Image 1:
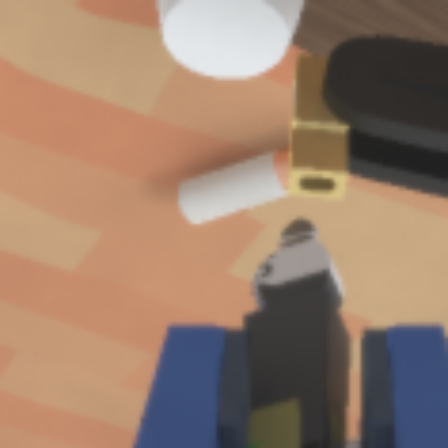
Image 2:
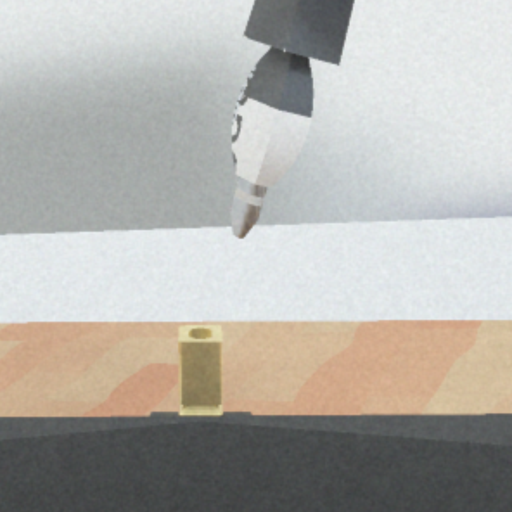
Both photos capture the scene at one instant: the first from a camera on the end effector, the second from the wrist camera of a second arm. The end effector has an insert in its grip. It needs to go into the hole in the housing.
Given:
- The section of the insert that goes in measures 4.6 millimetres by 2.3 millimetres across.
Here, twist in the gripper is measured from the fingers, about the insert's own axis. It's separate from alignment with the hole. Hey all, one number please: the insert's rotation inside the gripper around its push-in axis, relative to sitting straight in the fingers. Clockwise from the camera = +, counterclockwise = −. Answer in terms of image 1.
-20°
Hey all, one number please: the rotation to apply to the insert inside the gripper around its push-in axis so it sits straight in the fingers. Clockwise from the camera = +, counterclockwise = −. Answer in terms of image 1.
20°
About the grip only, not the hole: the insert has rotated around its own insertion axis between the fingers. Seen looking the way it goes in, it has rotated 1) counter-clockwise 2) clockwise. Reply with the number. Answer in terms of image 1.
1
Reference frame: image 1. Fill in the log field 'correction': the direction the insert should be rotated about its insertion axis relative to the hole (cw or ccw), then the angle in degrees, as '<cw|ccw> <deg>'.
cw 27
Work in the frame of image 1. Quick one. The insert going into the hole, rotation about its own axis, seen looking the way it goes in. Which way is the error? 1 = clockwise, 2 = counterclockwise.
2
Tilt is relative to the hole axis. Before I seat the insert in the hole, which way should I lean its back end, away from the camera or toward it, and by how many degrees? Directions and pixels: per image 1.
Away from the camera, by 15 degrees.
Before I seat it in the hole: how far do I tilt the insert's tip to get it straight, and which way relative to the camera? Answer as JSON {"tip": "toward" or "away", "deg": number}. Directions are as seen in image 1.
{"tip": "toward", "deg": 15}
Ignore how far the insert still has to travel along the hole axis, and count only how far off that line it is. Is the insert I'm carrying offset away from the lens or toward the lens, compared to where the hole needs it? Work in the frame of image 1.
It's offset toward the lens.
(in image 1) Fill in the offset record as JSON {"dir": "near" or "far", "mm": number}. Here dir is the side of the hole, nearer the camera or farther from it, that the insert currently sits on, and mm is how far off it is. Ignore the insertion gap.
{"dir": "near", "mm": 4.8}
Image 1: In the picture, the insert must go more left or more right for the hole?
More right
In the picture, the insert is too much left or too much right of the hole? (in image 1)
Too much left
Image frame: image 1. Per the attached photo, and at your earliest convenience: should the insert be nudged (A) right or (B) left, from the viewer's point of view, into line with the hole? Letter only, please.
A
